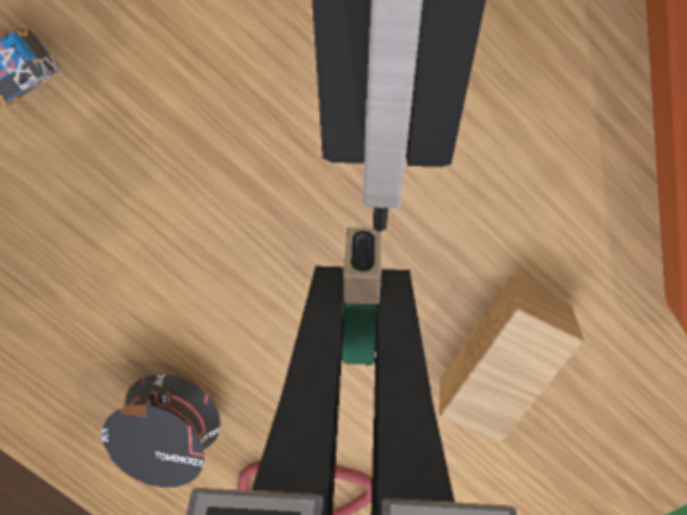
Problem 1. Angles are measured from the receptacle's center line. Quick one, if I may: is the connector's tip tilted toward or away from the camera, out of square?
Toward
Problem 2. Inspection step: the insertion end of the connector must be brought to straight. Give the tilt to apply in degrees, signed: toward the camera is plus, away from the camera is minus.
-2°
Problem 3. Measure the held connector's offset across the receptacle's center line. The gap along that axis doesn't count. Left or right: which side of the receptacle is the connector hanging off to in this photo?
right
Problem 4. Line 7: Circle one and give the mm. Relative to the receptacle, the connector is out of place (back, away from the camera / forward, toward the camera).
Forward, toward the camera, 0.8 mm
